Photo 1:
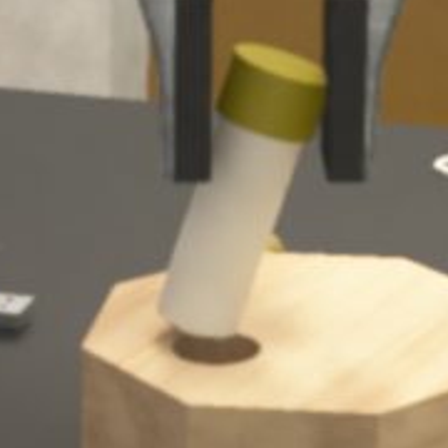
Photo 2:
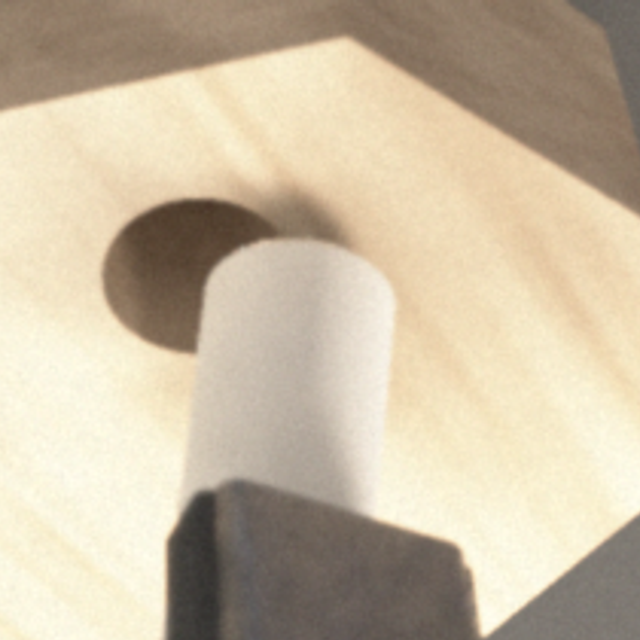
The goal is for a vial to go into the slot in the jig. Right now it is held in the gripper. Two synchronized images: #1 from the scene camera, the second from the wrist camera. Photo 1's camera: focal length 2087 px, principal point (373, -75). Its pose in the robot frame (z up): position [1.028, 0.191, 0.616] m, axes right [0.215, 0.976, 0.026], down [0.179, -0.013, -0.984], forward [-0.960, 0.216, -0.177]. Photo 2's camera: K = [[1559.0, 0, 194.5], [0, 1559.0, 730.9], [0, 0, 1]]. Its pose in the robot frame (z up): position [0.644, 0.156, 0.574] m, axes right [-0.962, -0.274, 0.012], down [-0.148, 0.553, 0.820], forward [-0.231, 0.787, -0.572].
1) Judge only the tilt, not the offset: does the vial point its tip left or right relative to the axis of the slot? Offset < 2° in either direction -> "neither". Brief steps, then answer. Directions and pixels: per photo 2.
Tip at (300, 291)
10 mm back along its center line: (290, 381)
If it were straight, that would be at (306, 362)
The difference has a component of 15.5 px left
At about 10.65 px/mm, that's 15.5 / 10.65 = 1.5 mm
Its rear end leans asin(1.5 / 10) = 9° that way, so its tip points right
Answer: Right
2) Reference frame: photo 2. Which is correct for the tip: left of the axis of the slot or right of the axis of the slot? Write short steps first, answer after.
Tip at (300, 291), slot at (198, 279)
Gap along the axis ≈ 2.6 mm
Pushed straight in, it lands at (299, 274)
Its miss has a component of 101.6 px right
Scale that way ≈ 10.2 px/mm
Offset = 101.6 / 10.2 = 10.0 mm
Answer: Right
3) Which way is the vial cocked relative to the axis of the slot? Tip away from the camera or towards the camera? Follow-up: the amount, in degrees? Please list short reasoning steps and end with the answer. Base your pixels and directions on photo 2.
Tip at (300, 291)
10 mm back along its center line: (290, 381)
If it were straight, that would be at (306, 362)
The difference has a component of 21.3 px away from the camera
At about 8.06 px/mm, that's 21.3 / 8.06 = 2.6 mm
Its rear end leans asin(2.6 / 10) = 15° that way, so its tip points towards the camera
Answer: Towards, 15°
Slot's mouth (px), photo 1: (216, 348)
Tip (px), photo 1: (195, 321)
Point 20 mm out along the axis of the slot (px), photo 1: (217, 257)
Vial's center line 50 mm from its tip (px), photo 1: (269, 106)
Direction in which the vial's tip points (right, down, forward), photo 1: [-0.33, 0.93, 0.15]
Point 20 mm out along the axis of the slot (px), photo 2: (200, 423)
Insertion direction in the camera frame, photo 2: [-0.01, -0.82, 0.57]
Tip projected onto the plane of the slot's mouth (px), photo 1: (195, 332)
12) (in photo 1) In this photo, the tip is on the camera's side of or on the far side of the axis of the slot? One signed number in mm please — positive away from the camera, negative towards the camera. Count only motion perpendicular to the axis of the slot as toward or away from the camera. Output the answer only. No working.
8.8
